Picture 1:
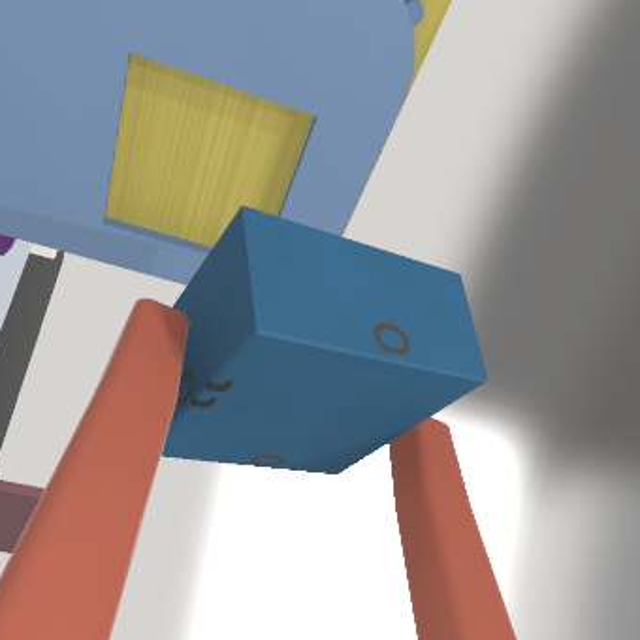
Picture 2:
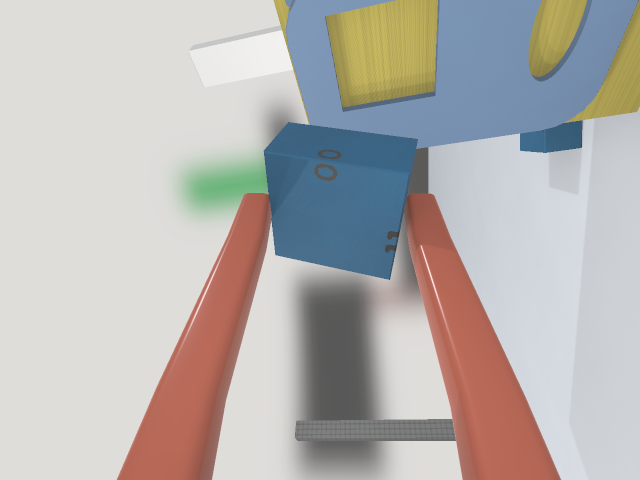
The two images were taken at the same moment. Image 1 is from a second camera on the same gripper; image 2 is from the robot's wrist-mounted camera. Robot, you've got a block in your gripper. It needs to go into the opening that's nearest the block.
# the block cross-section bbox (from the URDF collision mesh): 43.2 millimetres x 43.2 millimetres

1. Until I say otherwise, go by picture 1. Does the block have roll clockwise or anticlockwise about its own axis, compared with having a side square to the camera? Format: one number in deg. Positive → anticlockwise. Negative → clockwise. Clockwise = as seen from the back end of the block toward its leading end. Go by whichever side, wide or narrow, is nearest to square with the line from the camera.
-36
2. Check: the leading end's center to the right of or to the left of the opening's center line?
Right
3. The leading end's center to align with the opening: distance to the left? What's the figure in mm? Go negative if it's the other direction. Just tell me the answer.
21
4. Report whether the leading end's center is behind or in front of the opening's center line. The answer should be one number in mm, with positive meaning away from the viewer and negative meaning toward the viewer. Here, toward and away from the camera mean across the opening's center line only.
-7
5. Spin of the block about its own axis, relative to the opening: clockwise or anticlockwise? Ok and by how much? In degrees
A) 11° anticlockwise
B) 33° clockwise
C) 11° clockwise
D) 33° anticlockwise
C
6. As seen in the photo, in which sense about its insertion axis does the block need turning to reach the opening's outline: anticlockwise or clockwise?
anticlockwise
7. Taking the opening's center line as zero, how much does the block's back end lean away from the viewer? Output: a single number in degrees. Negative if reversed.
17
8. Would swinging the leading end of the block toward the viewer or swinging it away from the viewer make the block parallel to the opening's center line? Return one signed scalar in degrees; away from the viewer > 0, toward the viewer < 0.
17
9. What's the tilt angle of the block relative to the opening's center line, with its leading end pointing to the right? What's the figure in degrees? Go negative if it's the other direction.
-9
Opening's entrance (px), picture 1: (202, 174)
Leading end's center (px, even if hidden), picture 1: (291, 314)
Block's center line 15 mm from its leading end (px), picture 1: (301, 385)
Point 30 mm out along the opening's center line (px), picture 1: (191, 241)
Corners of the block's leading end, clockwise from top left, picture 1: (242, 205), (456, 272), (323, 384), (143, 351)
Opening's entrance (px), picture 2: (384, 59)
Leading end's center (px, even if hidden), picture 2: (347, 185)
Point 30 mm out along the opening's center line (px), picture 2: (391, 99)
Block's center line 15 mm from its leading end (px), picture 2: (337, 209)
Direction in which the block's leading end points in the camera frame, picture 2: [0.29, -0.64, 0.71]
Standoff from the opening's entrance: 61 mm
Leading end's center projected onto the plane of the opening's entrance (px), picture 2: (345, 91)
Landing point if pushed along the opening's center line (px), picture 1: (290, 155)
